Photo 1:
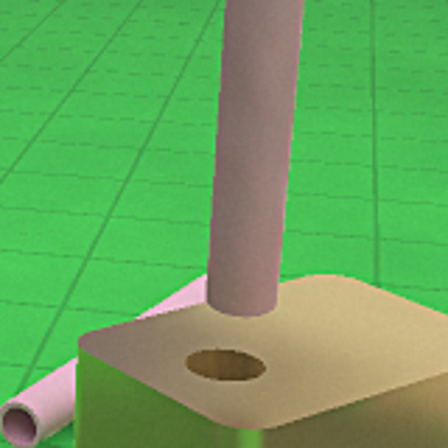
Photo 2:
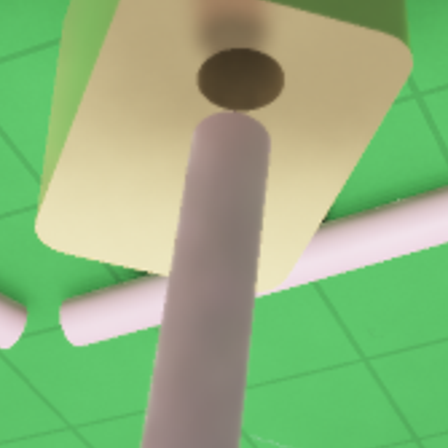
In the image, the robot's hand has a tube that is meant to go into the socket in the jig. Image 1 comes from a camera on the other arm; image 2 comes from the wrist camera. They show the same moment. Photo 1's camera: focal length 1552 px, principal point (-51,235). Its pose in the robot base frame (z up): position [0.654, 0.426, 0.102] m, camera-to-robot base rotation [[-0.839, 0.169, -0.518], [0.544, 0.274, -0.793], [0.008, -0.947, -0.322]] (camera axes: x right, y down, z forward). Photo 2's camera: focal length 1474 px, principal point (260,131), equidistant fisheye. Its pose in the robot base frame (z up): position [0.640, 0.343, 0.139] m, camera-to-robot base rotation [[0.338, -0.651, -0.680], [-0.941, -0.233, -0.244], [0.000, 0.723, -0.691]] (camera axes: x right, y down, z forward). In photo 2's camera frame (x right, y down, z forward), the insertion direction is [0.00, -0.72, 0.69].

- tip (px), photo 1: (241,299)
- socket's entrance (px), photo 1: (225,364)
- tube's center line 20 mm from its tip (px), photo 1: (254,130)
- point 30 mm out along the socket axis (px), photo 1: (243,99)
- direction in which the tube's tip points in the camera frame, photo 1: [0.02, 0.89, 0.46]
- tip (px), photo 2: (231,142)
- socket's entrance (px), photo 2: (240,80)
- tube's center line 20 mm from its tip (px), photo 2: (211,287)
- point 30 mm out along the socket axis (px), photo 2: (237,322)
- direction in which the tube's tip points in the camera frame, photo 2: [0.07, -0.62, 0.78]
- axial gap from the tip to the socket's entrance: 7.6 mm
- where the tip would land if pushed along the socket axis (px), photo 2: (232,87)
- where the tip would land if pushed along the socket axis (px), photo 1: (236,363)

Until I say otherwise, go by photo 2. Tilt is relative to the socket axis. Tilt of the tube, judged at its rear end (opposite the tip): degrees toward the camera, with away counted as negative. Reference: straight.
8°

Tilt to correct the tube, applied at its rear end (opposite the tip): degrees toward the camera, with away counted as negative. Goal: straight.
-8°

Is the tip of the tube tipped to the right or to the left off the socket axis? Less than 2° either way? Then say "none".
right

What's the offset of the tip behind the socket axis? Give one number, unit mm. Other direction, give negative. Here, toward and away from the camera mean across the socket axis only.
+1.0

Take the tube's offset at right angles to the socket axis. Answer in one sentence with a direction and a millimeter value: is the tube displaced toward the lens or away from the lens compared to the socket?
It is displaced 1.0 mm away from the lens.

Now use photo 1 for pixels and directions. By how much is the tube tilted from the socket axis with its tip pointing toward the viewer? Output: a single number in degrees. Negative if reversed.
-9

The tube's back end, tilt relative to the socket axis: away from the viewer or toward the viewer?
toward
